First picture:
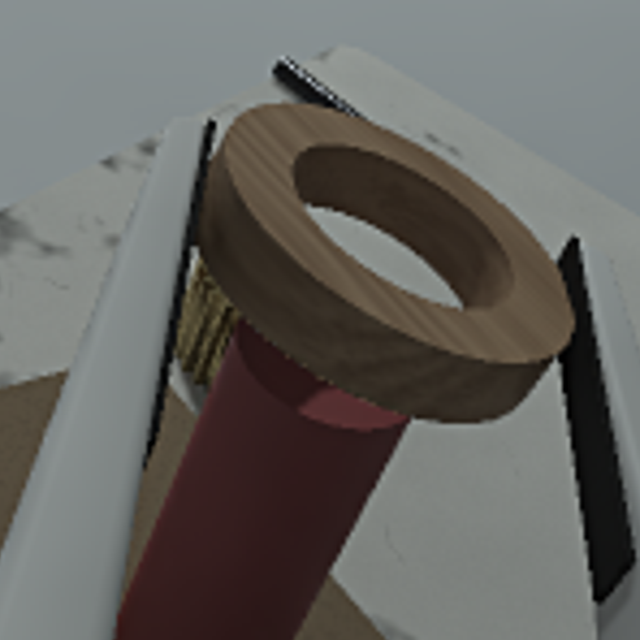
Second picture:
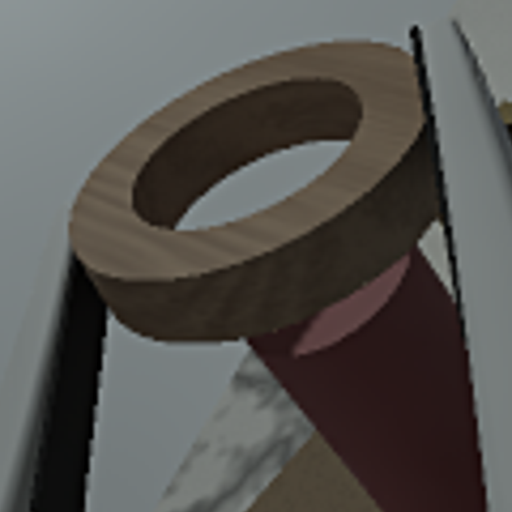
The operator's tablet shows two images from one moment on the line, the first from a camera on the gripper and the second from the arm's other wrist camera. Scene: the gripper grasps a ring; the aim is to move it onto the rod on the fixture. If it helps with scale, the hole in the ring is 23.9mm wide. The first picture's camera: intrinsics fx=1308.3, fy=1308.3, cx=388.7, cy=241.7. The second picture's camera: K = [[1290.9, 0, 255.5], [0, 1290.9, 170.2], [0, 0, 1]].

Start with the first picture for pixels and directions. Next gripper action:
Swing the ring's upper end 7 degrees left and 5 degrees to the near side, pivoting on its bottom. Then guide it straight on.
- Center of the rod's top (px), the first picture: [331, 356]
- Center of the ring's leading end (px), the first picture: [366, 284]
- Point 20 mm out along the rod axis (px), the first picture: [405, 198]
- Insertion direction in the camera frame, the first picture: [-0.36, 0.77, 0.52]
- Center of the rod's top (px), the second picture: [322, 280]
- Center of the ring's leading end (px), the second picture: [276, 213]
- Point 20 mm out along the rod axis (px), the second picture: [217, 136]
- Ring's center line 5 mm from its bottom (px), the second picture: [256, 173]
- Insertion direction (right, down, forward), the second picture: [0.52, 0.71, 0.47]
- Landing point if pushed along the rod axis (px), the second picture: [324, 277]
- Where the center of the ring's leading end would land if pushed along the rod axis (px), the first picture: [332, 355]
